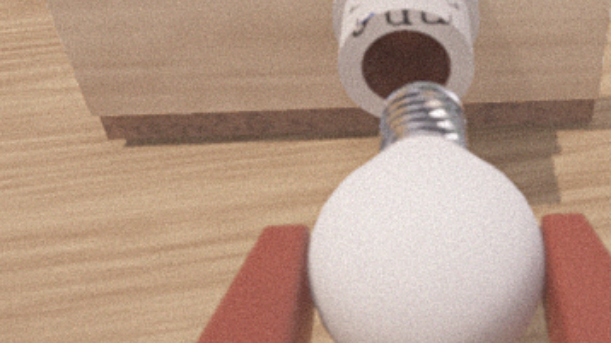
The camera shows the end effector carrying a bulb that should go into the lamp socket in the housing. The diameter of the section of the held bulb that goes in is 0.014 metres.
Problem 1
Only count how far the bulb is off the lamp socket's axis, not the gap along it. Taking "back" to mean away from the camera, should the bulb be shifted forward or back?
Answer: forward

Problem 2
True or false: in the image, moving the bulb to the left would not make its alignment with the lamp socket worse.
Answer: True

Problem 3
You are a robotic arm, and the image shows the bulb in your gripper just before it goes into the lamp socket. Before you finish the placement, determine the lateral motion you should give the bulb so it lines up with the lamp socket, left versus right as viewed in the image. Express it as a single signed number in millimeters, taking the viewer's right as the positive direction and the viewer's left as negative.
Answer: -3 mm

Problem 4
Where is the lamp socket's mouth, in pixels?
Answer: (406, 68)

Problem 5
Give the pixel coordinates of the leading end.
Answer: (422, 114)

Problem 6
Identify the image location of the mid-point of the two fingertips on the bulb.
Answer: (426, 246)

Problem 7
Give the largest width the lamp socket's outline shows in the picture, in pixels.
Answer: 91 px

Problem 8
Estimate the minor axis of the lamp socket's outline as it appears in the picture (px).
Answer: 75 px

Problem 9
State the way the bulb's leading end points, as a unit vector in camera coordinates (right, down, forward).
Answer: [-0.05, -0.65, 0.76]

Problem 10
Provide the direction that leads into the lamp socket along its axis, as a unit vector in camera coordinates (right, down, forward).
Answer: [-0.05, -0.65, 0.76]

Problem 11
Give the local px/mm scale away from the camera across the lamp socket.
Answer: 4.9

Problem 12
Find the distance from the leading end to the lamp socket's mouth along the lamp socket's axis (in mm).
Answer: 10 mm

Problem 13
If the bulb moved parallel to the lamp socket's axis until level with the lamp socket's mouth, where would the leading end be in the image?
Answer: (421, 79)

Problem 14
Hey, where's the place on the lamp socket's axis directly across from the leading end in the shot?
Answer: (406, 103)

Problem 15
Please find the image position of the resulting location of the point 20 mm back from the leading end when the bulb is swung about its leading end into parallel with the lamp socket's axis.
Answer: (425, 200)
